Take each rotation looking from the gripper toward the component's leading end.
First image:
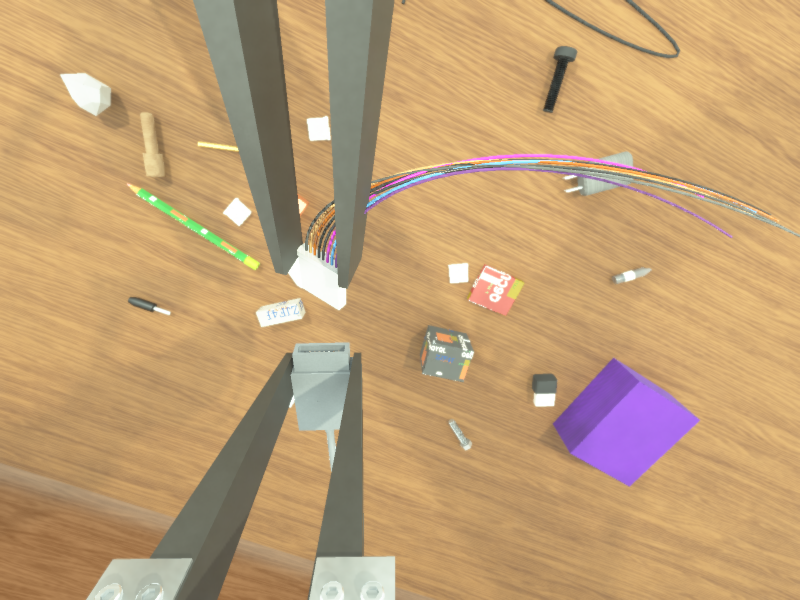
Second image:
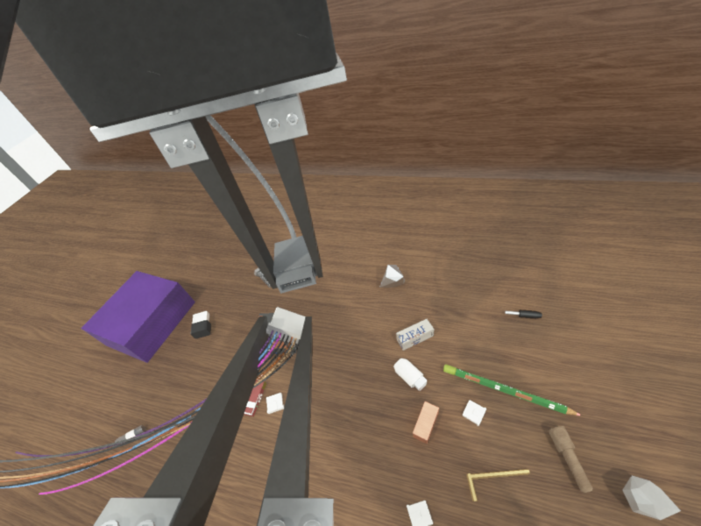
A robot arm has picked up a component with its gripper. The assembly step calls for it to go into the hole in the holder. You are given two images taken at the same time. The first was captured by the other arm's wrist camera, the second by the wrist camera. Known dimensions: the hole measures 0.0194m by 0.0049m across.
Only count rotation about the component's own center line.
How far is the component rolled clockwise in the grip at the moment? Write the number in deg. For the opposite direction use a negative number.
22
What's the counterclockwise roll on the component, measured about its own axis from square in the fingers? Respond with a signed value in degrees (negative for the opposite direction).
-22
